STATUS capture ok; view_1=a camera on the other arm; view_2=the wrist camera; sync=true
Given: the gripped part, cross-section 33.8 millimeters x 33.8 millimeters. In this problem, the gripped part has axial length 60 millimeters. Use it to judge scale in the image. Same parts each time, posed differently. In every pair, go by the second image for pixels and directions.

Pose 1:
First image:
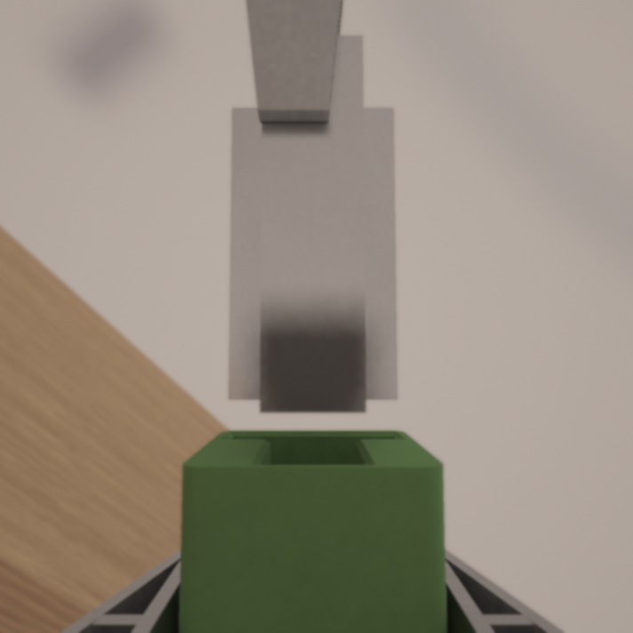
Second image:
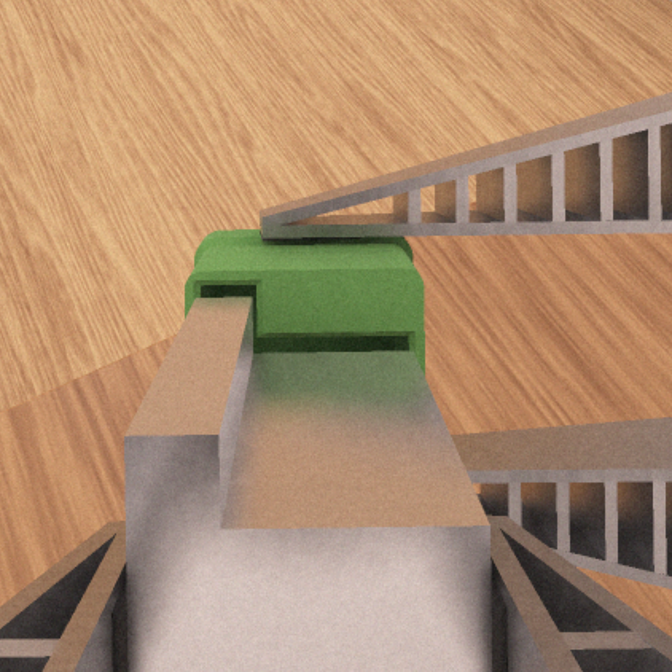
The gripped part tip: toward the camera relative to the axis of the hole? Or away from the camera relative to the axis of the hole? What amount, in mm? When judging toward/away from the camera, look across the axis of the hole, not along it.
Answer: 0.0 mm
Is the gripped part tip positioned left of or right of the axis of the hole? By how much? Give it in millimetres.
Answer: 0.0 mm
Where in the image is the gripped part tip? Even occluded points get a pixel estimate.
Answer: [305, 404]
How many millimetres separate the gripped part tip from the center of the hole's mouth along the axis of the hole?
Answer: 7.5 mm

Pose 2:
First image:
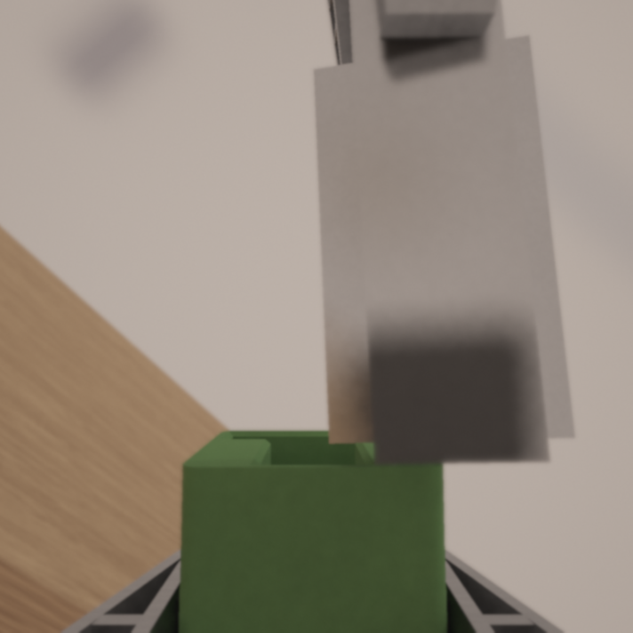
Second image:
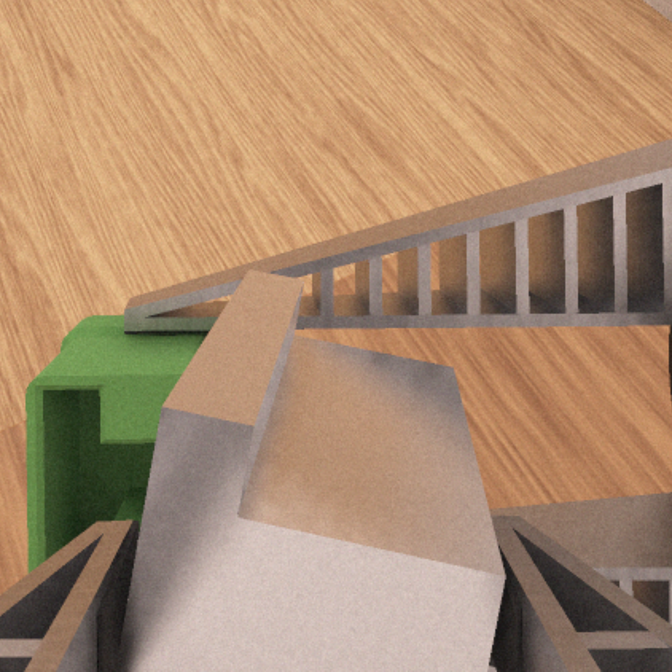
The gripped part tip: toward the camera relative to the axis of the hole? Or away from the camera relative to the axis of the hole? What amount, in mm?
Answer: toward, 23.1 mm
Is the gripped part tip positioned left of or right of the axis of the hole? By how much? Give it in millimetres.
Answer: right, 26.1 mm
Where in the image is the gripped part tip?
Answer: [336, 395]
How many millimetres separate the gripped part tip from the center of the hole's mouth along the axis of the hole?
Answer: 4.7 mm

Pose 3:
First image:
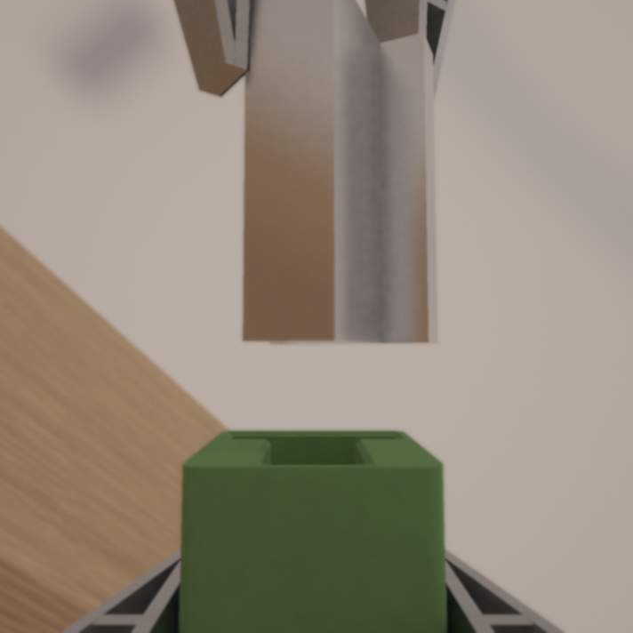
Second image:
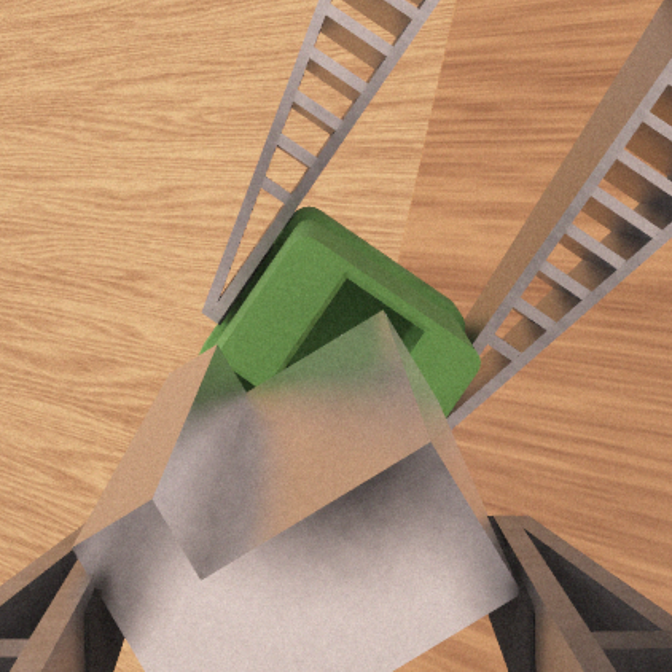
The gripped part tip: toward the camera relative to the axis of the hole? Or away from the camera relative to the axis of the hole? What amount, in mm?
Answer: toward, 1.7 mm
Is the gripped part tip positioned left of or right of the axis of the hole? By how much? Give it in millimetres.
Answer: left, 2.3 mm
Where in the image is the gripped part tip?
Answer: [317, 410]
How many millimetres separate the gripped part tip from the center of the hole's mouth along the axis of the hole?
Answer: 18.6 mm
